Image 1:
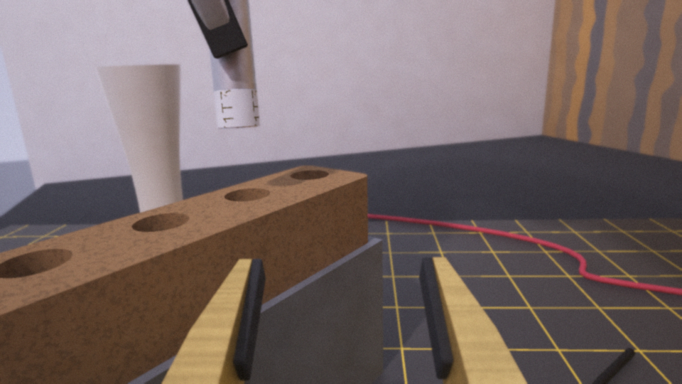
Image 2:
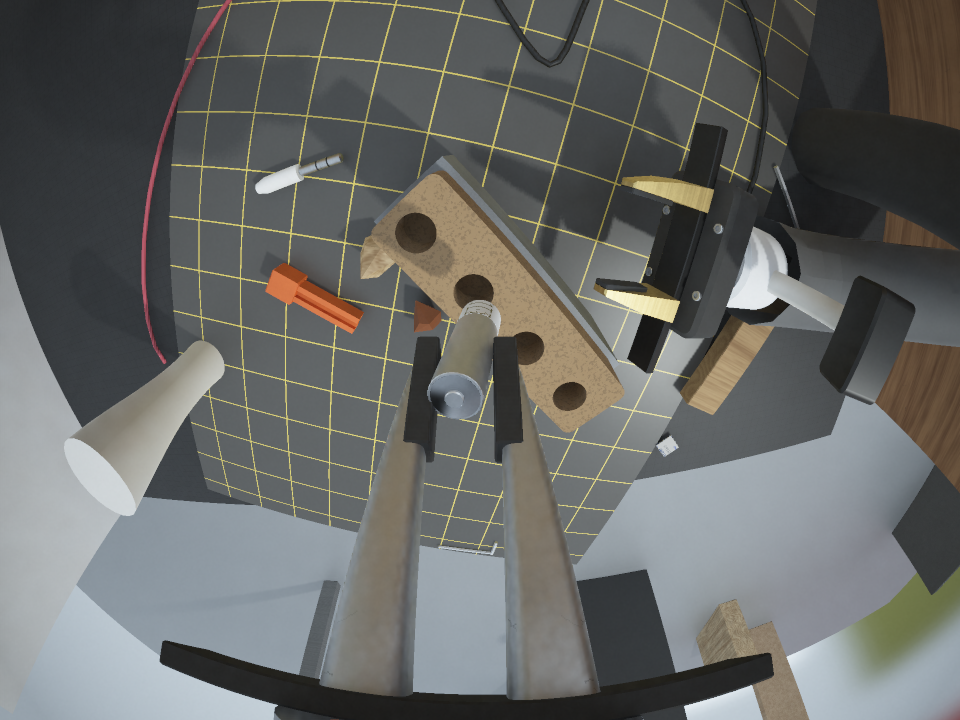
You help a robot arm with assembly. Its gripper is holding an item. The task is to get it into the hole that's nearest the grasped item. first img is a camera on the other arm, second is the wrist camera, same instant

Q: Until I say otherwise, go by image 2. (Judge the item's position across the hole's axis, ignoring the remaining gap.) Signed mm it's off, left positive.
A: -3 mm
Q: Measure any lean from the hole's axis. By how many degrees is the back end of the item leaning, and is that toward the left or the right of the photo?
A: 7.2°, toward the left.
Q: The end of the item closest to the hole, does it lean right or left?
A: It leans right.
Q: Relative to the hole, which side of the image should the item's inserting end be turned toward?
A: Left
